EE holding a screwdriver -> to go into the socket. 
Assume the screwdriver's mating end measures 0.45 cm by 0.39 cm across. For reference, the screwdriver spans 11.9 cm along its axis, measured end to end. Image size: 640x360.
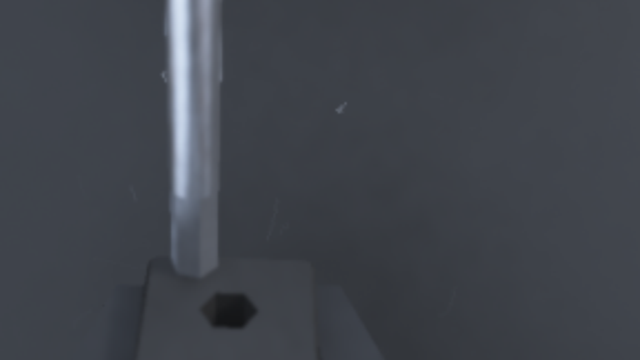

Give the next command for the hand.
Tilt the screwdriver's tail end 3° further from the camera, pivoting on its tip. Roll it 12° anticlockwise, as seen from its tail end. Shift the screwdriver 3 mm to the right and 6 mm nearer to the camera. Then slide it straight in.
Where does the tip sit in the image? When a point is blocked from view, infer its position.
(194, 264)
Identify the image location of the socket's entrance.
(229, 310)
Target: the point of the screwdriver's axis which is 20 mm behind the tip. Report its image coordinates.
(193, 90)
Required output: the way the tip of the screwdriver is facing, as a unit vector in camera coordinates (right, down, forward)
[-0.03, 0.78, 0.63]
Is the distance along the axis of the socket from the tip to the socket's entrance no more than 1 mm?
Yes
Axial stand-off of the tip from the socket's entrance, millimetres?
0 mm
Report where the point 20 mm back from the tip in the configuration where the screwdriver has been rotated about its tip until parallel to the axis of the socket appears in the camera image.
(191, 84)
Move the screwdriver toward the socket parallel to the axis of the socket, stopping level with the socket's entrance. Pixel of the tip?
(194, 266)
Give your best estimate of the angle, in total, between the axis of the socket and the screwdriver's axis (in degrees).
3°
